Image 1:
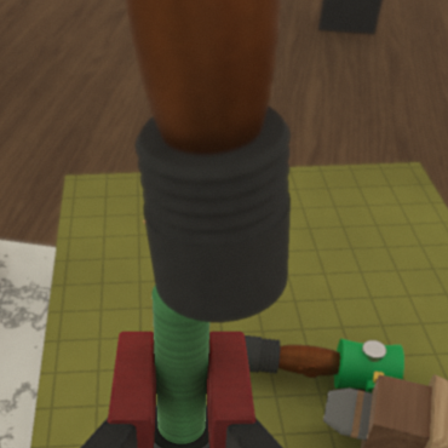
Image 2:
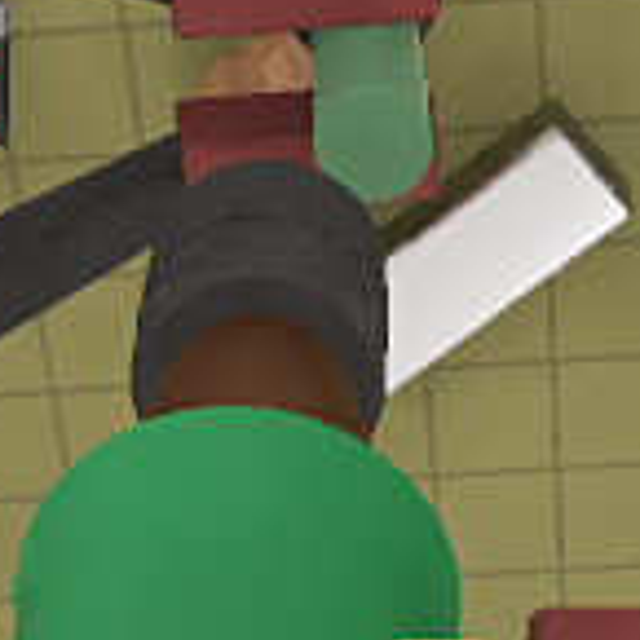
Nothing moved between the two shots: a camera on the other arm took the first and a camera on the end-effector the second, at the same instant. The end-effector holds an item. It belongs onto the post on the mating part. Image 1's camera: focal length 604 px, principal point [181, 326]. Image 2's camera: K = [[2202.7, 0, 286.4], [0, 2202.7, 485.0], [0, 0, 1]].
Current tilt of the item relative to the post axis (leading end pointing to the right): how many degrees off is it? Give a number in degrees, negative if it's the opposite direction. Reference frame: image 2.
1
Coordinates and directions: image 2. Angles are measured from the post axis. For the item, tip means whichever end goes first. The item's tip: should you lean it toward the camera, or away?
toward
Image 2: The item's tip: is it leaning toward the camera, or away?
away
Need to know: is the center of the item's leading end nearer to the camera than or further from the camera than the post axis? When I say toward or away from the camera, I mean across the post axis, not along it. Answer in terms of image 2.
further
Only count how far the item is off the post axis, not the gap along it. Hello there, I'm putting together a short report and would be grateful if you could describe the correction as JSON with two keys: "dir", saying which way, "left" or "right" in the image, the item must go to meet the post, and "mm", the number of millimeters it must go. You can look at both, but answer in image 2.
{"dir": "right", "mm": 9.1}
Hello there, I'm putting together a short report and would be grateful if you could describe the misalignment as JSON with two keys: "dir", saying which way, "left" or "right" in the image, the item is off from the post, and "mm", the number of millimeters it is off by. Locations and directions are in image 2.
{"dir": "left", "mm": 9.1}
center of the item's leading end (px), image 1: [220, 277]
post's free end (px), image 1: [181, 292]
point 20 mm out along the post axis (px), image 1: [181, 189]
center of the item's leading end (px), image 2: [268, 270]
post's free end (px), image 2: [373, 147]
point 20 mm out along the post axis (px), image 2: [382, 253]
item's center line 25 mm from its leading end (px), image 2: [256, 398]
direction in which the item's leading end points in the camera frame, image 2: [0.03, -0.46, 0.89]
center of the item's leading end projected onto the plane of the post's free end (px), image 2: [269, 213]
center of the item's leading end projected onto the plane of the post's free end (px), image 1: [217, 330]
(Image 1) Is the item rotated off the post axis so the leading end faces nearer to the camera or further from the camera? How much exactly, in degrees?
further, 2 degrees
